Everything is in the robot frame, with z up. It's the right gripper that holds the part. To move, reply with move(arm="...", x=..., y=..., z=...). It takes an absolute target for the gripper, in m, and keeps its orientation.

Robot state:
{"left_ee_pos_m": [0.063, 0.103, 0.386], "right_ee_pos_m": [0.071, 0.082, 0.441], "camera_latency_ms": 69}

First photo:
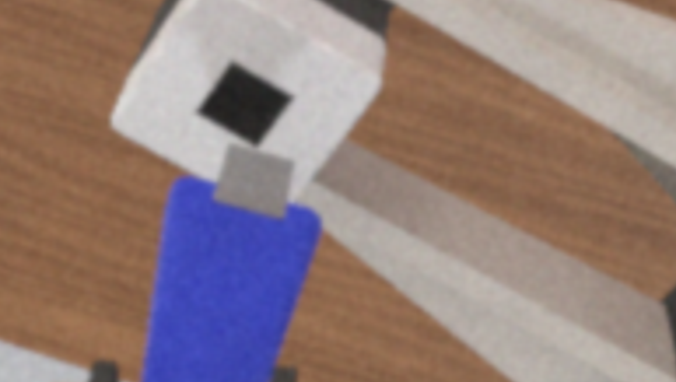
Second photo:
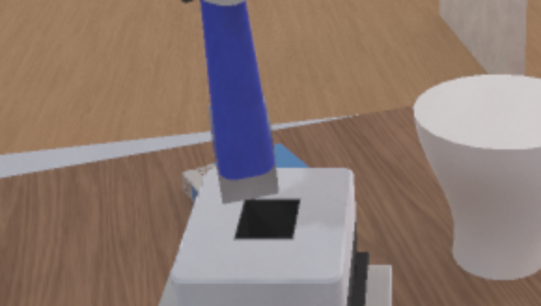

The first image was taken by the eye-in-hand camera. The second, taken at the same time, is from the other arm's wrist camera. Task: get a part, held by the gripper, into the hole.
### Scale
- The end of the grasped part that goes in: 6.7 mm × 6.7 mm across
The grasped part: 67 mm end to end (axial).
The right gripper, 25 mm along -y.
move(arm="right", x=0.071, y=0.057, z=0.441)
